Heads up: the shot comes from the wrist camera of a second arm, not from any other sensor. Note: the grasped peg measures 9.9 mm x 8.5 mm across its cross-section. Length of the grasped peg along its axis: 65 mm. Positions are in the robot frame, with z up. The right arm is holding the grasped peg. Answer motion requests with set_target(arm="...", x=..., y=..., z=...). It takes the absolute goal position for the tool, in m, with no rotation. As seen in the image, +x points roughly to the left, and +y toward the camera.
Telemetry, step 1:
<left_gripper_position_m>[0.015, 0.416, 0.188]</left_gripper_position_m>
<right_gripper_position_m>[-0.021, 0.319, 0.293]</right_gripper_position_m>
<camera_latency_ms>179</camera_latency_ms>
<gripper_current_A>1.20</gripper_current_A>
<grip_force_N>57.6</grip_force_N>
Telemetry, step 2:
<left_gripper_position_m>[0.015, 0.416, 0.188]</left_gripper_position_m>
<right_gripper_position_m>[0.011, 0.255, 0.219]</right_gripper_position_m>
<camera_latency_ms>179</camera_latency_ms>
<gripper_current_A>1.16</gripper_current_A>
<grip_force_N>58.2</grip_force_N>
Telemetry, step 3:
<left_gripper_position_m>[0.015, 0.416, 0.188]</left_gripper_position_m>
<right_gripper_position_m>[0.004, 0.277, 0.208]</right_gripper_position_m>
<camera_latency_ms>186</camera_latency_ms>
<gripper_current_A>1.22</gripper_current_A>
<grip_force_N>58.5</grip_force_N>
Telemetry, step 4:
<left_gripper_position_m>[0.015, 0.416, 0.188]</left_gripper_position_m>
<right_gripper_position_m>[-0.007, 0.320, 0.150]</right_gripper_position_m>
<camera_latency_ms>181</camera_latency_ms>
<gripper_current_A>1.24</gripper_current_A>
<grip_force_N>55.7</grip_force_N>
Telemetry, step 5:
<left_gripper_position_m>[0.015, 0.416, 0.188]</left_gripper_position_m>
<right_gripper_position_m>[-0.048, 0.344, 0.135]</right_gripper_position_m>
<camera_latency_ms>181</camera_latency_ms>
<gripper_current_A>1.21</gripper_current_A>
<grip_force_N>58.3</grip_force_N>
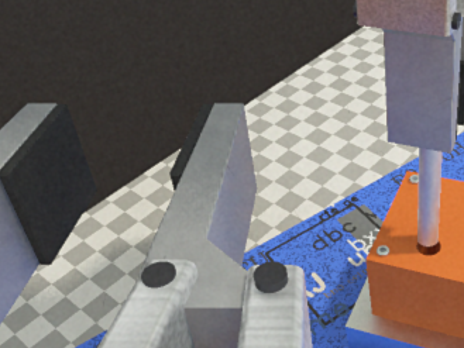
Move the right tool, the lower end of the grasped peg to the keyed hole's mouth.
set_target(arm="right", x=-0.048, y=0.345, z=0.132)

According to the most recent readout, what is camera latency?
181 ms

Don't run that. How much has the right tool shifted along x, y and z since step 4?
[-0.041, 0.024, -0.015]
